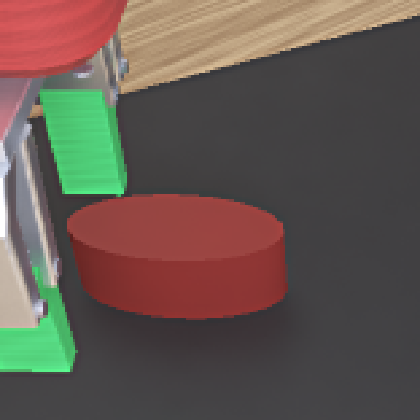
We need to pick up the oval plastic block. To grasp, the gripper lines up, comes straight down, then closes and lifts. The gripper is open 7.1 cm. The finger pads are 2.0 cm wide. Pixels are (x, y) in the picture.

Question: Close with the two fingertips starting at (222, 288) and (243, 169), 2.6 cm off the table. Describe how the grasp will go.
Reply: It's held firmly, and lifts cleanly.
